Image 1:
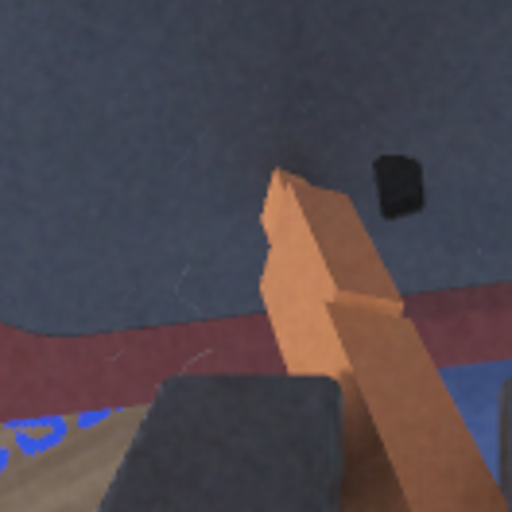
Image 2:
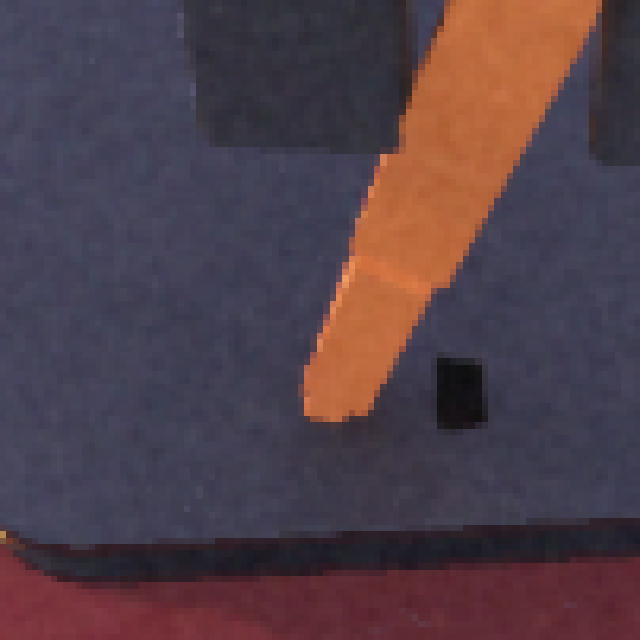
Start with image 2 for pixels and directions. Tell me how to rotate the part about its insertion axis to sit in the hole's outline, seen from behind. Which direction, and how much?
Counterclockwise, 23 degrees

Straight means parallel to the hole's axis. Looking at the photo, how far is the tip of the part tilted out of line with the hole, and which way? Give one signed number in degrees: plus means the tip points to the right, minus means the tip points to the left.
-8°

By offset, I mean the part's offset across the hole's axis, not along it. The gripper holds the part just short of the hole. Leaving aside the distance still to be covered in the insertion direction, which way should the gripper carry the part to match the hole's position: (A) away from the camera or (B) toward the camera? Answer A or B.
A

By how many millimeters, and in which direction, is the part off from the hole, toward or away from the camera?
1 mm toward the camera

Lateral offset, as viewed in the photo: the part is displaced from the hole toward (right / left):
Left
